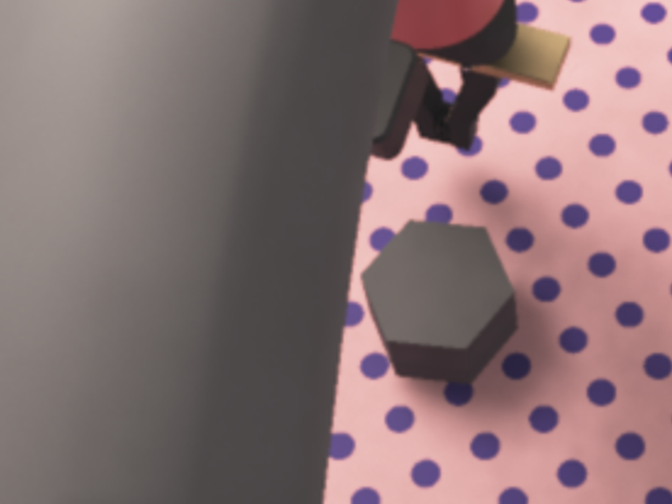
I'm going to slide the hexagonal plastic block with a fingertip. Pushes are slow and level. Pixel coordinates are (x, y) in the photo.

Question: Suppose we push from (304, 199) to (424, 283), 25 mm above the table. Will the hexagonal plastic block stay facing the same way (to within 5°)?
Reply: Yes.
